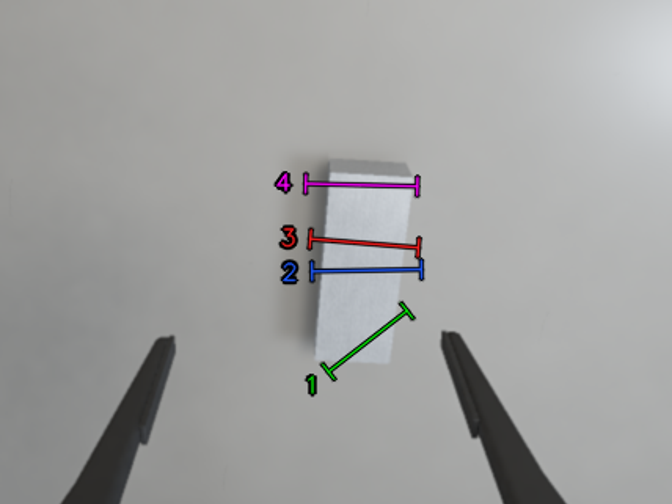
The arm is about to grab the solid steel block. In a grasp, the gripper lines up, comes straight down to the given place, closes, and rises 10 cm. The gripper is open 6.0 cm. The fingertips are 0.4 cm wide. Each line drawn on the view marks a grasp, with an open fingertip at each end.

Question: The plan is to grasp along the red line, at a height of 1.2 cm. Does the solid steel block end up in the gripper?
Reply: Yes
